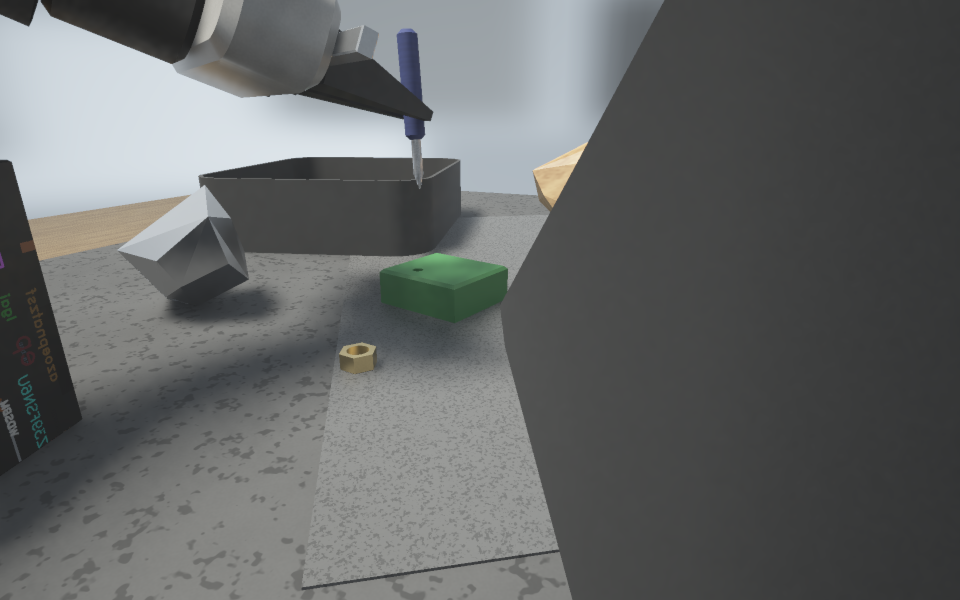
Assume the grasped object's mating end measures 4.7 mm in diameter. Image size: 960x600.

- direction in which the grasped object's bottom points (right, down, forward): [0.06, 0.97, 0.25]
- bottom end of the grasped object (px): [419, 188]
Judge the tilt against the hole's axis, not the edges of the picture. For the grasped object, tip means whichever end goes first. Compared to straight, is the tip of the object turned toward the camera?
Yes
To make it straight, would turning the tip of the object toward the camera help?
No
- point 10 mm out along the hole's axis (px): [417, 250]
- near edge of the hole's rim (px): [418, 271]
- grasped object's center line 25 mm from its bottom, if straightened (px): [417, 134]
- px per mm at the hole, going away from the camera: 0.5
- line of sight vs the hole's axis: 74°
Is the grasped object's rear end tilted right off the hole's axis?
no
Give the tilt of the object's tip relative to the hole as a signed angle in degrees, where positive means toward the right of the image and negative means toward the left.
+3°
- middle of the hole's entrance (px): [417, 269]
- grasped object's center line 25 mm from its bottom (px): [415, 134]
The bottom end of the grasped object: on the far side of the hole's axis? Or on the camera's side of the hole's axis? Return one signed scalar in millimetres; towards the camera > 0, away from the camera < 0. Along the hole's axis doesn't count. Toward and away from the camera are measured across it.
0.5
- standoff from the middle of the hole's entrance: 40.8 mm
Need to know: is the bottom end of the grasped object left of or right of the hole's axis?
right
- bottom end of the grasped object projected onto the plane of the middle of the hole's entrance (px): [422, 269]
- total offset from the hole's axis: 2.4 mm
